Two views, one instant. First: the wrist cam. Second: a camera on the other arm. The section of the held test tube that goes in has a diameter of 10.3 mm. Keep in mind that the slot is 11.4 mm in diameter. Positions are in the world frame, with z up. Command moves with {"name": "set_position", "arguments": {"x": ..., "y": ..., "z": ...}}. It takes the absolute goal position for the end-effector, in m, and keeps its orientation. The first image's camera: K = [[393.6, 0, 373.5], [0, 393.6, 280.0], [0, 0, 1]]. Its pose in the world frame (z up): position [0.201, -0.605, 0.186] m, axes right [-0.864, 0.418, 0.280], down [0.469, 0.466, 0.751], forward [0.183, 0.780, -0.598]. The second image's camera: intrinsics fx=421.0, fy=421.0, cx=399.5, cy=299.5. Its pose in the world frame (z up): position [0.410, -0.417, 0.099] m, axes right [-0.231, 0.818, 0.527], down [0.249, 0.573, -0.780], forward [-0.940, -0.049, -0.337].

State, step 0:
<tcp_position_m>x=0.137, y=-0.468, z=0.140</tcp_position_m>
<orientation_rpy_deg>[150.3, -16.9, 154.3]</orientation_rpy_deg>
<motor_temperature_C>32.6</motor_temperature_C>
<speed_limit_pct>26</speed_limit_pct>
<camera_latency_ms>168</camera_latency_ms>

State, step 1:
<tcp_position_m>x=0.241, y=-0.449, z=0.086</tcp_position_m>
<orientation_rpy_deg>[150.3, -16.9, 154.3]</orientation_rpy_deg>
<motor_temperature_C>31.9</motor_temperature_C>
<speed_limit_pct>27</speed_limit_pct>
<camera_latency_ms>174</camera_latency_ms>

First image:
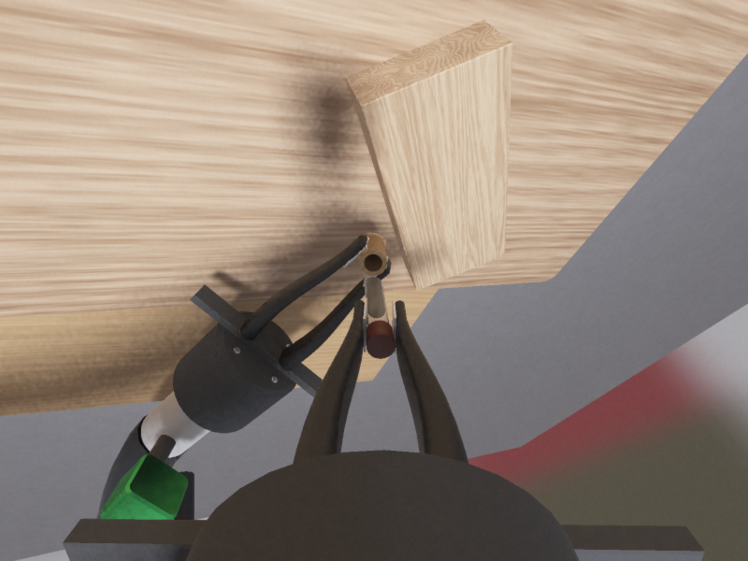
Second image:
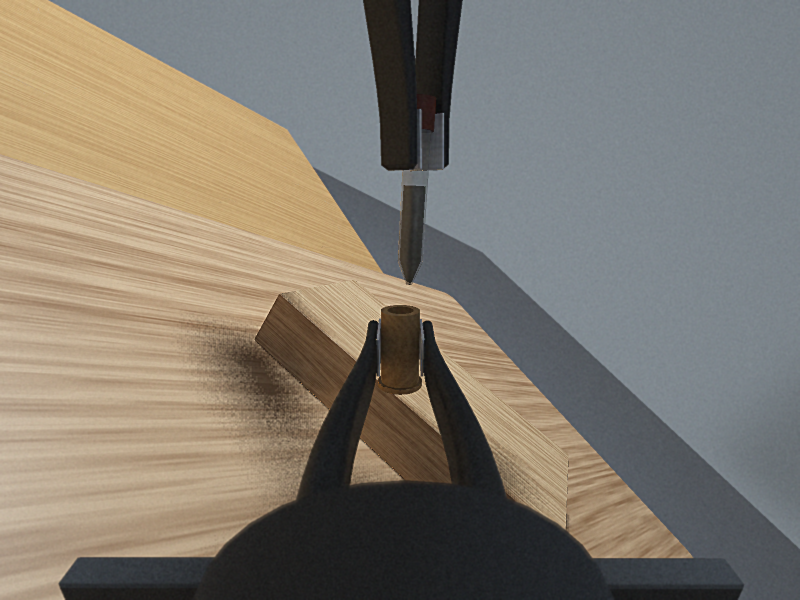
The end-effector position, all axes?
x=0.241, y=-0.449, z=0.086
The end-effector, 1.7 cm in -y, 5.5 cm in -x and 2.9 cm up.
{"name": "set_position", "arguments": {"x": 0.186, "y": -0.466, "z": 0.115}}
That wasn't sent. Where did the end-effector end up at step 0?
x=0.137, y=-0.468, z=0.140
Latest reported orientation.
[150.3, -16.9, 154.3]
